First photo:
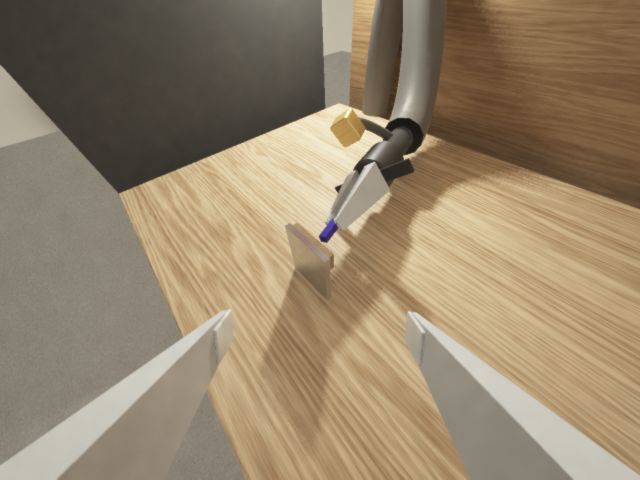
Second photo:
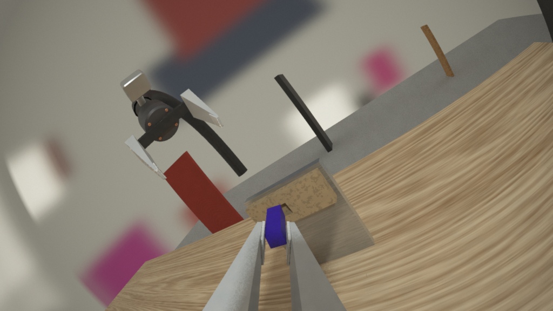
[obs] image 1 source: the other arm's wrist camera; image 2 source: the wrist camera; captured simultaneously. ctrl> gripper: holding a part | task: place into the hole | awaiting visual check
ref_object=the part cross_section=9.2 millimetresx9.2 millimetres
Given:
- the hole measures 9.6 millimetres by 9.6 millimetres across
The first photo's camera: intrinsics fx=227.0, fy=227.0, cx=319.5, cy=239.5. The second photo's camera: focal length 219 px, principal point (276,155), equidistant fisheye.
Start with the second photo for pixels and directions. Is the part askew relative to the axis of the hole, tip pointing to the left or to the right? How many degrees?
10 degrees left
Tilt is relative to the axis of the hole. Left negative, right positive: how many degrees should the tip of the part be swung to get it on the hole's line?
10°
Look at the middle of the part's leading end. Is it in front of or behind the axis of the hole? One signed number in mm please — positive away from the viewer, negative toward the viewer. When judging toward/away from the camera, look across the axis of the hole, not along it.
-3
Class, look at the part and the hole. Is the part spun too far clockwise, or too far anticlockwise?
clockwise
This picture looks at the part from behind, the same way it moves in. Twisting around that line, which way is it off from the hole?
Clockwise.
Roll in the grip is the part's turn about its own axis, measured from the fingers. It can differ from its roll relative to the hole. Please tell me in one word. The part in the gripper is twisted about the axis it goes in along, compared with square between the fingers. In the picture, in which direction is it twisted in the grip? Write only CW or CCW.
CCW
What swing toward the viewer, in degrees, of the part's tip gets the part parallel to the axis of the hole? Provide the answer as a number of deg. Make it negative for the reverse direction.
14
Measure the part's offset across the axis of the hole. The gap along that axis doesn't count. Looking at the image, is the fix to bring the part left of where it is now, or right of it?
The fix is to bring it right.
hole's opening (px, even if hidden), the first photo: (317,246)
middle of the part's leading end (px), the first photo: (322,239)
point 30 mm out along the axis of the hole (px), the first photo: (336,232)
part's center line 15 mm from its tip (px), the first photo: (329,230)
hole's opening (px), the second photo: (283,210)
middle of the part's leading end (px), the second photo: (276,212)
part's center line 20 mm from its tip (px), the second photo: (275,228)
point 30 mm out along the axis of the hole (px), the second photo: (272,240)
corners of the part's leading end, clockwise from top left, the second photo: (266,208), (280,204), (285,215), (272,220)
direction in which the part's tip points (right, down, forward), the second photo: [0.00, -0.23, 0.97]
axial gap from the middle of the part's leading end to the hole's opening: 8 mm
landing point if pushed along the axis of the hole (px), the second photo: (279,204)
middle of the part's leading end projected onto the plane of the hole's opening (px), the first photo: (317,243)
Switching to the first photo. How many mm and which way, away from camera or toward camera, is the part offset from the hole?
5 mm toward the camera.
